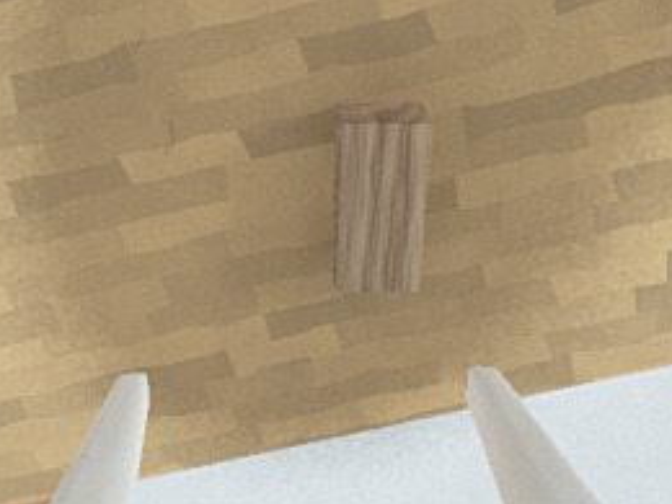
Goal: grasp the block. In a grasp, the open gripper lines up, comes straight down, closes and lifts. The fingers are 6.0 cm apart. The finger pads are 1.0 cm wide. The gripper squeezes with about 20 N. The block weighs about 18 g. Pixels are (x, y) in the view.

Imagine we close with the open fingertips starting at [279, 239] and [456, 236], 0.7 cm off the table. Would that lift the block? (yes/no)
yes
